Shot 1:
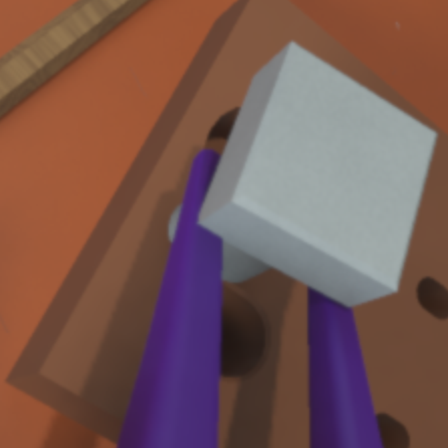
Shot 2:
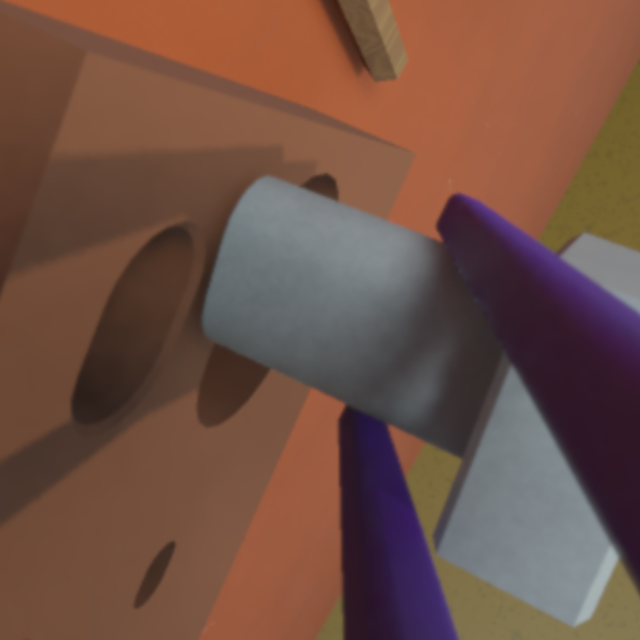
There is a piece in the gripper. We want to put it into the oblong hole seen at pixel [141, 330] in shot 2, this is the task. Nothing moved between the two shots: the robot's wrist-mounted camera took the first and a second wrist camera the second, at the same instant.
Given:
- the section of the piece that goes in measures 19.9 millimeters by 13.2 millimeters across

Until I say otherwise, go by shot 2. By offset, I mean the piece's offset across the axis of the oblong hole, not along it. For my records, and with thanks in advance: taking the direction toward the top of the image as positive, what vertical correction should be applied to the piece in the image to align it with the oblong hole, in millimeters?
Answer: -11.9 mm
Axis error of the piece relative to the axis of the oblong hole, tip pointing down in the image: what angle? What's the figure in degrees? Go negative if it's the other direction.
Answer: 4
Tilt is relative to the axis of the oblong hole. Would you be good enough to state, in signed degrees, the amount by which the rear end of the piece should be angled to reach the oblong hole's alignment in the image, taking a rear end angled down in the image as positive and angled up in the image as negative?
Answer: +4°
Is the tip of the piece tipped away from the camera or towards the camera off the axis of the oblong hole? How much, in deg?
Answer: away, 1°
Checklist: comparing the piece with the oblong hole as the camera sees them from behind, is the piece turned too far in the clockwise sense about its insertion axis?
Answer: No
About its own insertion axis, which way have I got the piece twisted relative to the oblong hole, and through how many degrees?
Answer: Counterclockwise, through 5 degrees.
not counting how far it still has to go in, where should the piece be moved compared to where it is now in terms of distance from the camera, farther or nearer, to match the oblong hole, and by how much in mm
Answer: nearer, 10.4 mm
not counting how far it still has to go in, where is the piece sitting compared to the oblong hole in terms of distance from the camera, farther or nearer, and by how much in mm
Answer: farther, 10.4 mm
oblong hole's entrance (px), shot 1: [218, 325]
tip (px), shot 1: [216, 240]
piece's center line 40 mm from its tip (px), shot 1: [326, 174]
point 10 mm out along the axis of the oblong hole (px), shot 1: [244, 318]
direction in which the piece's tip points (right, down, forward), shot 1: [-0.46, 0.27, 0.84]
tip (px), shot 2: [243, 259]
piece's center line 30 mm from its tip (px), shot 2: [496, 368]
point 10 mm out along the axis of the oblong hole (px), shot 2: [221, 378]
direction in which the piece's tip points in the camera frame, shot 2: [-0.86, -0.36, 0.37]
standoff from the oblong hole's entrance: 1.8 mm
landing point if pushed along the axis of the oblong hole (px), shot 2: [230, 252]
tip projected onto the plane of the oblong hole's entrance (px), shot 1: [212, 242]
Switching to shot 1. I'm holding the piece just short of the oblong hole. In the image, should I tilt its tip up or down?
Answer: Up
